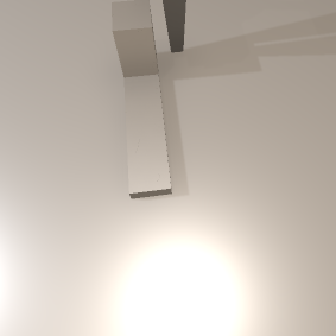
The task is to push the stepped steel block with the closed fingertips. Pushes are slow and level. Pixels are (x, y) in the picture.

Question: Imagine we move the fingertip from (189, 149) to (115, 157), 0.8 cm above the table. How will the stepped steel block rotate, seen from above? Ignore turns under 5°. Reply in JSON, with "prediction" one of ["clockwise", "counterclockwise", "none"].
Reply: {"prediction": "clockwise"}
